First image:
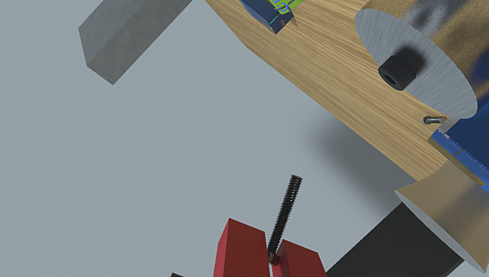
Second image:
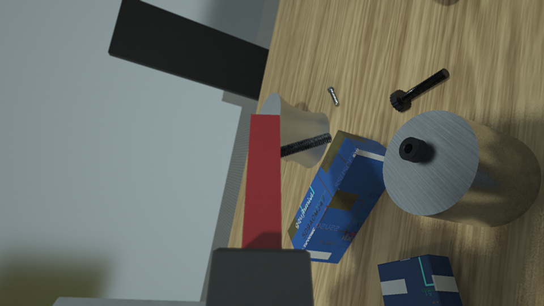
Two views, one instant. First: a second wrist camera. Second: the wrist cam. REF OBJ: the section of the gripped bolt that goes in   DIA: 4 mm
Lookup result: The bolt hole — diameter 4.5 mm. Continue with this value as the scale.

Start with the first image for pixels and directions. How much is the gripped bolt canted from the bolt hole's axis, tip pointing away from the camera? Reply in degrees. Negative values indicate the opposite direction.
+15
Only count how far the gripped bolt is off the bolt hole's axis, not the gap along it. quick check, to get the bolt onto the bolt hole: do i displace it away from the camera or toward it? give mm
away from the camera, 7.2 mm
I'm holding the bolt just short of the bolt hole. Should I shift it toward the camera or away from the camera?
I should shift it away from the camera.
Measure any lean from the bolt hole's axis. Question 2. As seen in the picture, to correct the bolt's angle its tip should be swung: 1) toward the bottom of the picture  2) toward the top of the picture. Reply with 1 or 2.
1
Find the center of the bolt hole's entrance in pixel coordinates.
(389, 80)
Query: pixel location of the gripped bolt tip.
(297, 176)
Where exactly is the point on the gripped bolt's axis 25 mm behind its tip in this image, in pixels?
(269, 255)
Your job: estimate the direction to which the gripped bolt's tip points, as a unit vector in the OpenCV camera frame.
[0.36, -0.91, 0.22]
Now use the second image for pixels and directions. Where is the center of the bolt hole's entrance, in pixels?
(407, 148)
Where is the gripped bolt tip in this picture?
(329, 137)
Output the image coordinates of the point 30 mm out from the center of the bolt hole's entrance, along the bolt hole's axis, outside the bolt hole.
(351, 131)
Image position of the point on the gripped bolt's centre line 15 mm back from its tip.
(292, 148)
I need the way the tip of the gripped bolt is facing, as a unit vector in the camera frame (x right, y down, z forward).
[0.93, -0.28, 0.25]
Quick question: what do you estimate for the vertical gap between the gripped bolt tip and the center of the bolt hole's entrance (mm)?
42.3 mm
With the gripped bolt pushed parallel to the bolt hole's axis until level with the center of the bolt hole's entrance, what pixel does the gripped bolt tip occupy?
(414, 161)
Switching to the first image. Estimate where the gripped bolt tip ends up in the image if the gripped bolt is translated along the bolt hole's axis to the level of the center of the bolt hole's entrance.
(398, 78)
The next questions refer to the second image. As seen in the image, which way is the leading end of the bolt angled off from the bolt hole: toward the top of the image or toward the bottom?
top
